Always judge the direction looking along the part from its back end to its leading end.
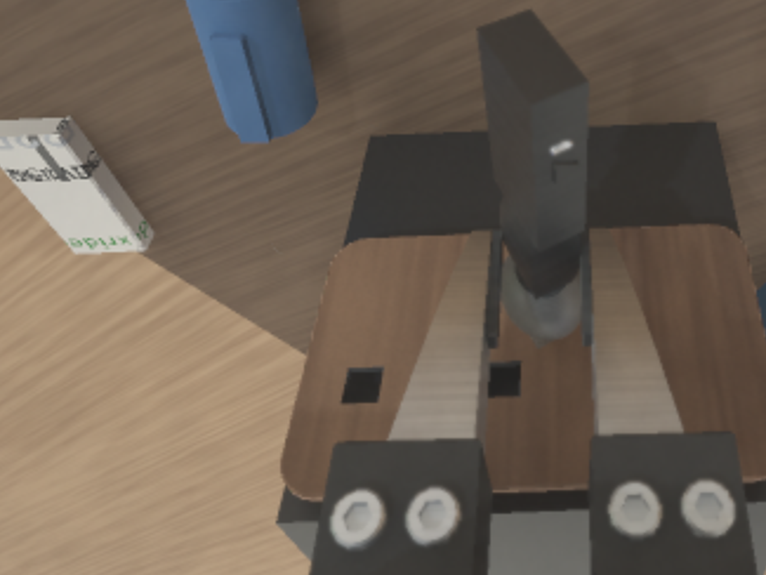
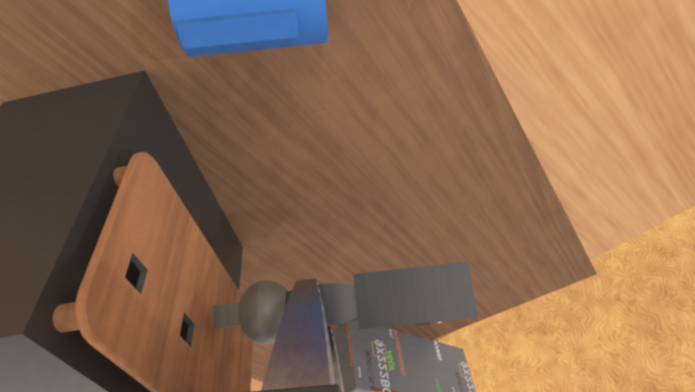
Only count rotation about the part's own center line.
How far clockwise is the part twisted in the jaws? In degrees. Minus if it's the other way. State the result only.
-28
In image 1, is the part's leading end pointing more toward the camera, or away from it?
Away
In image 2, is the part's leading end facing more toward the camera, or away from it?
Away
